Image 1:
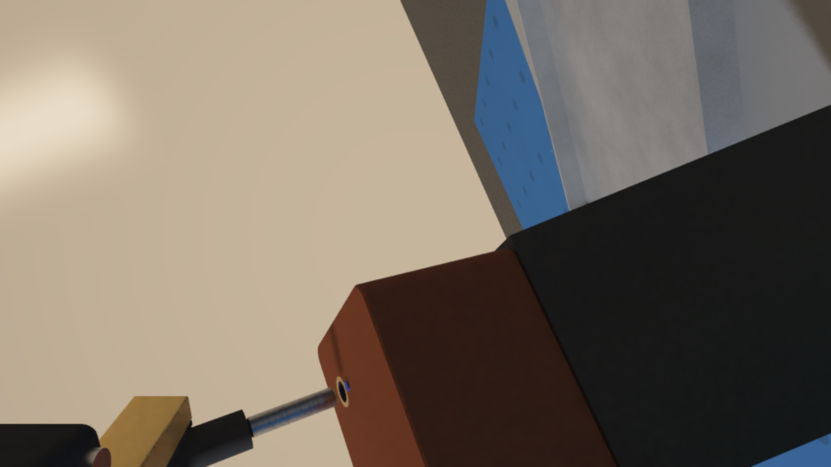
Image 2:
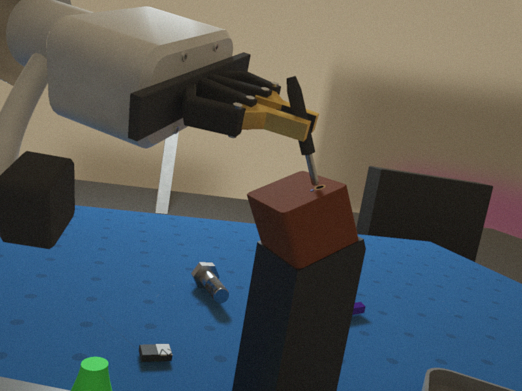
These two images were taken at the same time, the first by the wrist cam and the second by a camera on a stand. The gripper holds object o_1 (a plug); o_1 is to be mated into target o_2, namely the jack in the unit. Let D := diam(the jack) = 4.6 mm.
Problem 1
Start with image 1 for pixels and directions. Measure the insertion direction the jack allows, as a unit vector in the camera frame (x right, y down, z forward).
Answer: [0.88, -0.18, 0.45]
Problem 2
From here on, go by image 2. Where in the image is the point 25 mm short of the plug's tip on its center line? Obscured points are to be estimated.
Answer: (305, 140)
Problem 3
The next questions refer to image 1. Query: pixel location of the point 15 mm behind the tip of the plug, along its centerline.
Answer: (262, 422)
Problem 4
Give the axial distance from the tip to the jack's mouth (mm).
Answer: 2
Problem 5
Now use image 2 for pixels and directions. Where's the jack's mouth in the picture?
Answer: (319, 187)
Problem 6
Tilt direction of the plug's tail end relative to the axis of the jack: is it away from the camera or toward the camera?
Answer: away
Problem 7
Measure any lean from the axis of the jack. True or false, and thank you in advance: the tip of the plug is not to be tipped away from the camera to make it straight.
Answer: False
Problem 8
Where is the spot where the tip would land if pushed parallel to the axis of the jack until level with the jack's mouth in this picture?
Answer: (316, 188)
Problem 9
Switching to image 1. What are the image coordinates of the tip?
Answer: (335, 395)
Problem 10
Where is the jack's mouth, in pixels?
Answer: (342, 391)
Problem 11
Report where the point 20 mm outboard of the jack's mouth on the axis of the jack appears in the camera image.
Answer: (245, 423)
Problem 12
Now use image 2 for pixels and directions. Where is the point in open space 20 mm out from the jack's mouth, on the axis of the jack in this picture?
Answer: (311, 152)
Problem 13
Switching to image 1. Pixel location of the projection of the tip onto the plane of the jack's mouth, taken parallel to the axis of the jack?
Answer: (345, 392)
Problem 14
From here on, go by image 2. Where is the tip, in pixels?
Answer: (315, 184)
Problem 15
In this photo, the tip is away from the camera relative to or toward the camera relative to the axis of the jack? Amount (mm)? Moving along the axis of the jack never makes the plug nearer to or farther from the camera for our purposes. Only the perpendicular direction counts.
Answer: 0 mm
